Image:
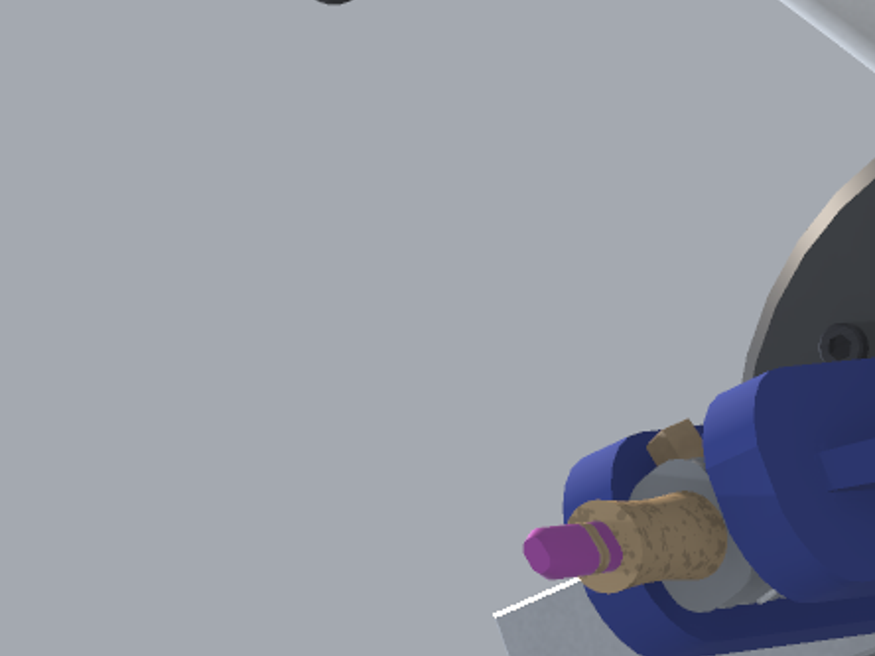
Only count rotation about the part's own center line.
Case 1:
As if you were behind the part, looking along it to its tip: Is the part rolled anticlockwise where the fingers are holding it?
No
